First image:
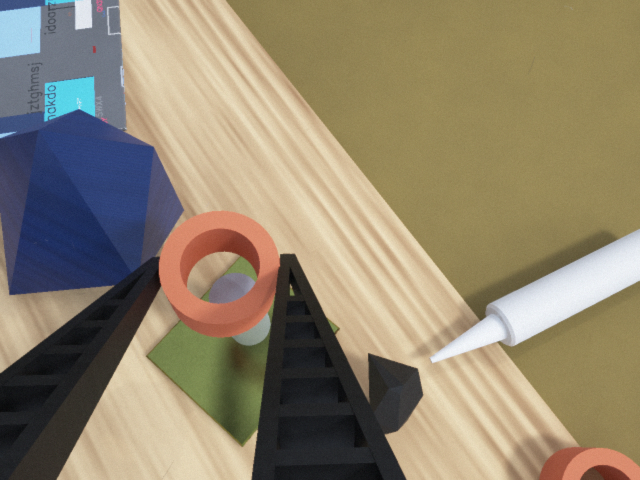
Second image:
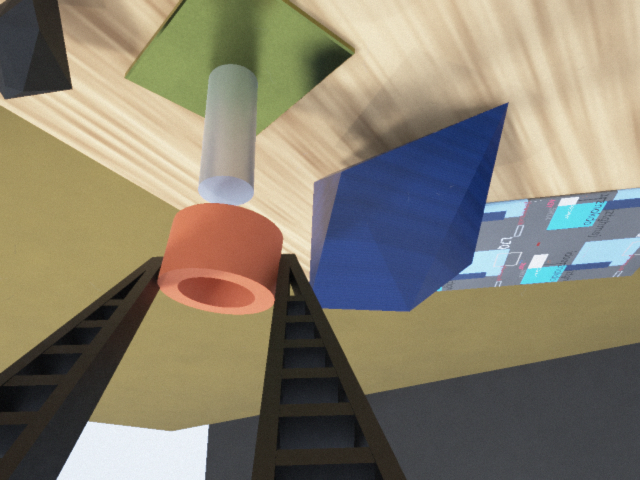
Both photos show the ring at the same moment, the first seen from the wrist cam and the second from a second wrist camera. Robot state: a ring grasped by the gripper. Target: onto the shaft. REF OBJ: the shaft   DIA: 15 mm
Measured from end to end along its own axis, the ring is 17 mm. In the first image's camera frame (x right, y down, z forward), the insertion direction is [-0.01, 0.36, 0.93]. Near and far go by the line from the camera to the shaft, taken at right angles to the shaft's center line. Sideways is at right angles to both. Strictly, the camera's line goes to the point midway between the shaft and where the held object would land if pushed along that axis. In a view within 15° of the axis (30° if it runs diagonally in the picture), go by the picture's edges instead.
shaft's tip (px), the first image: [234, 297]
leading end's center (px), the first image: [222, 284]
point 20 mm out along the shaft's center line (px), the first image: [223, 277]
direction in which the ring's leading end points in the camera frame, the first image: [-0.14, 0.36, 0.92]
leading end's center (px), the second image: [229, 231]
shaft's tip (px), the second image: [226, 191]
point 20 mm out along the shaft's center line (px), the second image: [221, 257]
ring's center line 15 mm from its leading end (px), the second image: [218, 284]
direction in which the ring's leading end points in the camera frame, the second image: [0.10, -0.87, 0.48]
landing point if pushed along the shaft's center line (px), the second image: [231, 192]
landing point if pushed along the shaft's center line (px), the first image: [229, 296]
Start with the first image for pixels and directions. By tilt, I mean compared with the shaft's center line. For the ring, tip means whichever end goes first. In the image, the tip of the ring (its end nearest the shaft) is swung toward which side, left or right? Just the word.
left
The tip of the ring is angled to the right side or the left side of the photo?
It is angled to the left side.
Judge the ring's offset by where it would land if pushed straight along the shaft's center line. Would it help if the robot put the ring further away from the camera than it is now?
No
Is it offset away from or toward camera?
Away
